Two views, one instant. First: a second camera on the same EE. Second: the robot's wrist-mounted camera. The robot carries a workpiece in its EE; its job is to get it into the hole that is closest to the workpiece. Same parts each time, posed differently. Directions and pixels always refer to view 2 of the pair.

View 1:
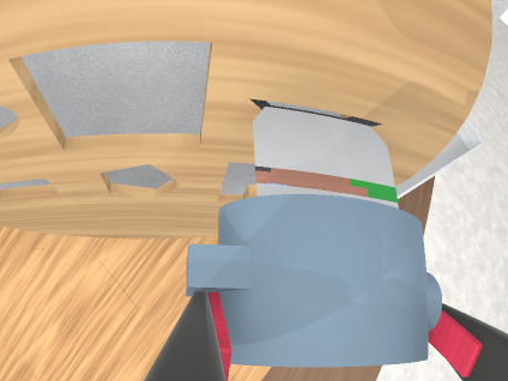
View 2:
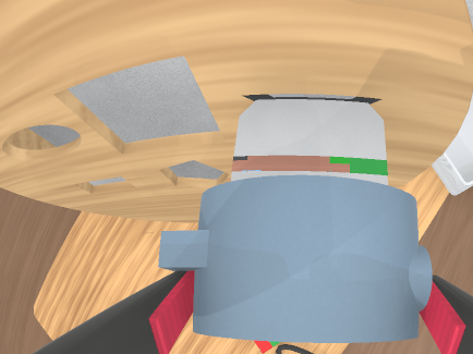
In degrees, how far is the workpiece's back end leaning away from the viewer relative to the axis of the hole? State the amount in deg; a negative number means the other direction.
0.0
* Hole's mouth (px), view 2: (312, 102)
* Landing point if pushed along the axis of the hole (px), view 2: (312, 102)

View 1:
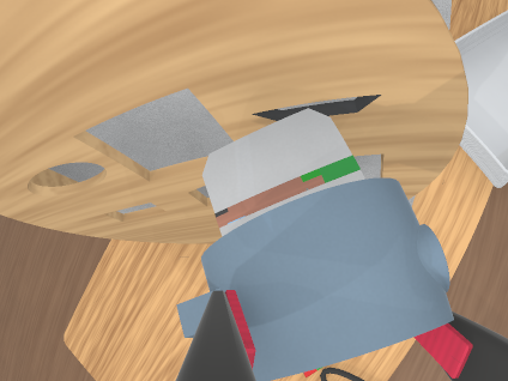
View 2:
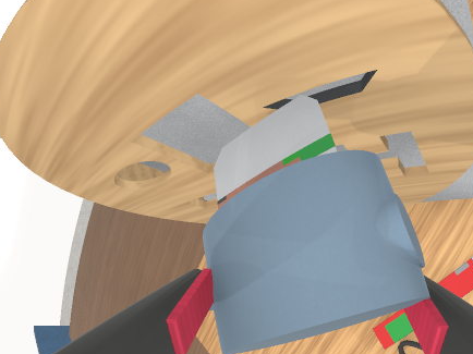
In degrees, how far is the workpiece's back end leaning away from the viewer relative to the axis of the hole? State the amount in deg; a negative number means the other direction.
-10.6
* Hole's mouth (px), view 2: (321, 94)
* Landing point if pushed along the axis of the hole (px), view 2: (267, 103)

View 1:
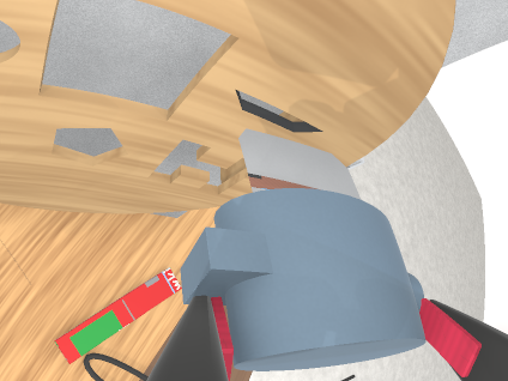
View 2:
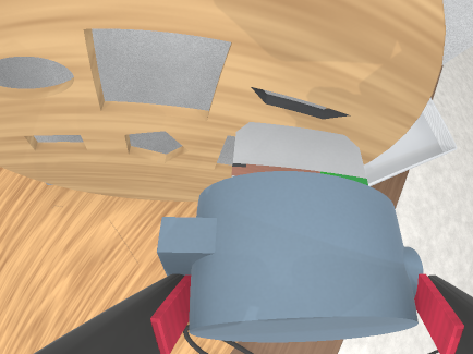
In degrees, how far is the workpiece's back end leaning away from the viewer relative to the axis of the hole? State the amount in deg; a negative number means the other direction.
-15.9
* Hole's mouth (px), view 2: (299, 106)
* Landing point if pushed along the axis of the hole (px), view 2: (298, 94)
